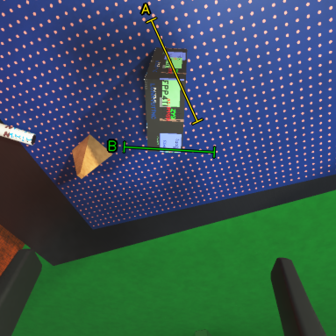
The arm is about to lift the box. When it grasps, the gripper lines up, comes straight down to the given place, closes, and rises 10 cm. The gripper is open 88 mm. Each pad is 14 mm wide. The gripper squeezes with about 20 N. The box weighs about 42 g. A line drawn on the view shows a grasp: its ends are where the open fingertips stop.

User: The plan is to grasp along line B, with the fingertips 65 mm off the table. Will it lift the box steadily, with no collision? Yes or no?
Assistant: No
